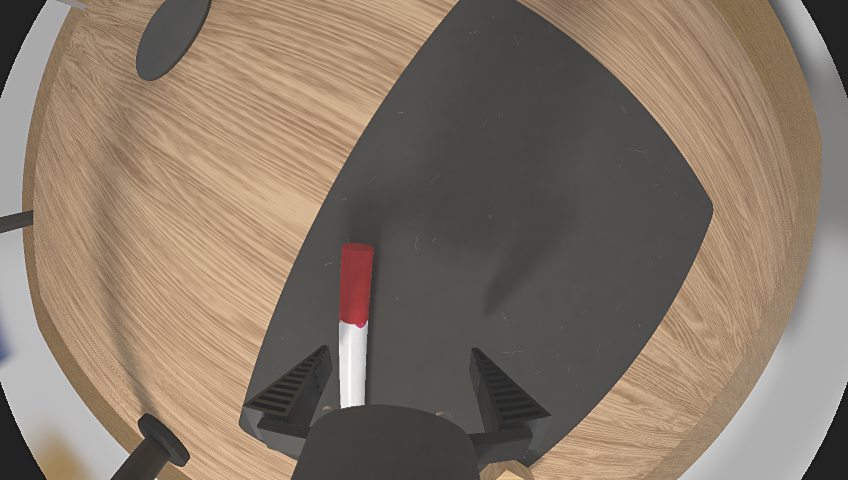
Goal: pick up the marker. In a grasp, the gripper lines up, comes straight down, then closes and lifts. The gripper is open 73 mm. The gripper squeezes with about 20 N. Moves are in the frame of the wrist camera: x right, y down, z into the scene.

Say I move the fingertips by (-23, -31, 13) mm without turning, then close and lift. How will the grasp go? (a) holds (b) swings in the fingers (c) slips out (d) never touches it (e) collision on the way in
a
